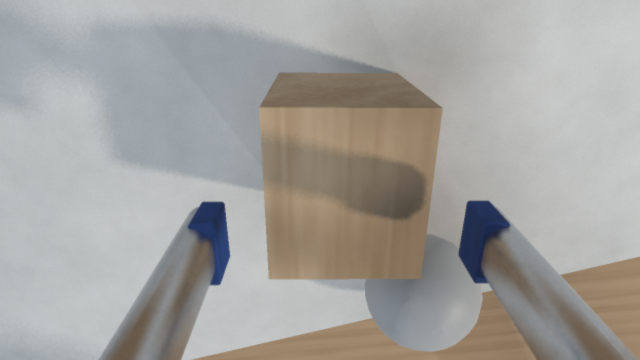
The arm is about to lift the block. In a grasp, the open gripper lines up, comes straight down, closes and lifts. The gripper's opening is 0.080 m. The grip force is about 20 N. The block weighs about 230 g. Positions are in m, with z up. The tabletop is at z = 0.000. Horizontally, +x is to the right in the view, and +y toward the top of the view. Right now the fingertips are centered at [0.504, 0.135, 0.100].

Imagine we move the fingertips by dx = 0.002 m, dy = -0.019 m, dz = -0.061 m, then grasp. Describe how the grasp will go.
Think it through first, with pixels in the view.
Open fingertips: [260, 200] and [419, 199]
Their height above the table: 0.038 m
Way in: clear.
The fingers overlap it by 0.044 m from their tips.
Width at the pads: 0.063 m
Once gripped, the pads press on it head-on.
Weight: about 230 g
Center of mass: [341, 163], 0.021 m horizontally from the middle of where it's gripped
The pads can hold that.
Answer: It's held firmly, and lifts cleanly.

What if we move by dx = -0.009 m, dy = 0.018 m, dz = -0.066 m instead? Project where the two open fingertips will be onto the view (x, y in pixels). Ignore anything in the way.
[233, 126] and [400, 126]
